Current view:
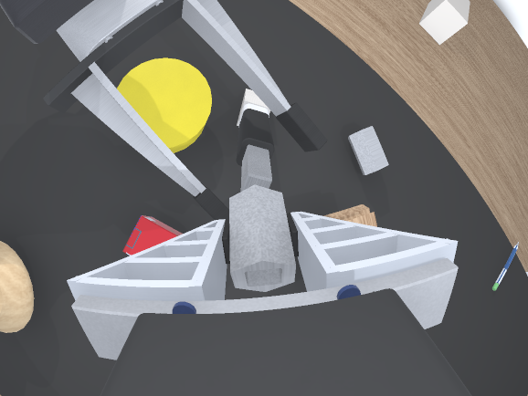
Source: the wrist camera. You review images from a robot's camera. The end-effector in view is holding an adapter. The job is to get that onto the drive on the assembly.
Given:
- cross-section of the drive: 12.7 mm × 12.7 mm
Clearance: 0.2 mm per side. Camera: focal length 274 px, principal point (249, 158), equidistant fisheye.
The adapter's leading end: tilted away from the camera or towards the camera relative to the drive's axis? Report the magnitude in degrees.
7.9° towards
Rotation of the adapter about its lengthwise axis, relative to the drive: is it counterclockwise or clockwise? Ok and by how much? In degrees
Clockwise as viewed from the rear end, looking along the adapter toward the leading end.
22.2° counterclockwise
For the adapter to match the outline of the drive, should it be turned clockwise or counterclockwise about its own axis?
clockwise
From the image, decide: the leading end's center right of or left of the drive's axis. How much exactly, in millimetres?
0 mm
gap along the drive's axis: 13 mm
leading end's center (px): (256, 205)
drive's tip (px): (256, 187)
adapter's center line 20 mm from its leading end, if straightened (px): (257, 237)
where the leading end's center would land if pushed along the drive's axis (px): (256, 187)
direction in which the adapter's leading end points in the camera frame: [-0.06, -0.62, 0.78]
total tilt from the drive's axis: 8.4°
